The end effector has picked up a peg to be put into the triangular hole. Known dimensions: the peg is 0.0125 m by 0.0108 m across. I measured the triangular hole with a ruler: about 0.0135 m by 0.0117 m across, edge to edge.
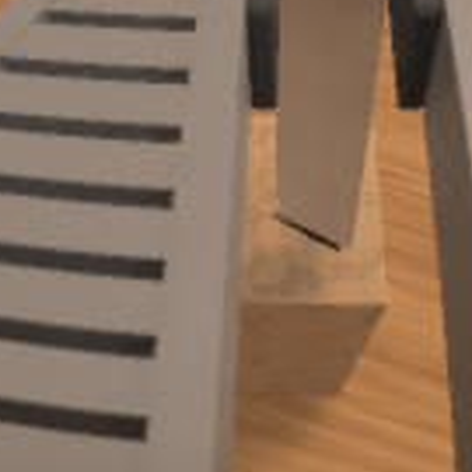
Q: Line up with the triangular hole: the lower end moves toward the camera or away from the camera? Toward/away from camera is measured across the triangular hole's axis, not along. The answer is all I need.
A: away
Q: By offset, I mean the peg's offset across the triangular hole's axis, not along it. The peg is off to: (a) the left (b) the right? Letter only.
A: b
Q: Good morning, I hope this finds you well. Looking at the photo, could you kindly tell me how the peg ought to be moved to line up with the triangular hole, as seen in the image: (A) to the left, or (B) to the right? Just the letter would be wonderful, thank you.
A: A
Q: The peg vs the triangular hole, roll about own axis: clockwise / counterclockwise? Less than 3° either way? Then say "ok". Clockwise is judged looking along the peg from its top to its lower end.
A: ok
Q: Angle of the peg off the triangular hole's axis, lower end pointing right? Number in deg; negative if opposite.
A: 4
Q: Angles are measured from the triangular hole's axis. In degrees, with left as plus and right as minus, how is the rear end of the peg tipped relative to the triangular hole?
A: +4°
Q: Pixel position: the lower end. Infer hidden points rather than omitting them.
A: (325, 214)
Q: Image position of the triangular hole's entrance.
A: (315, 216)
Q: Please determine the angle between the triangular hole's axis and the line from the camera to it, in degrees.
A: 28
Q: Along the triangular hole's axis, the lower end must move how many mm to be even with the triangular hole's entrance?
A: 10.4 mm
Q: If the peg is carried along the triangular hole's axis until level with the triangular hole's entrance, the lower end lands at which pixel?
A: (318, 242)
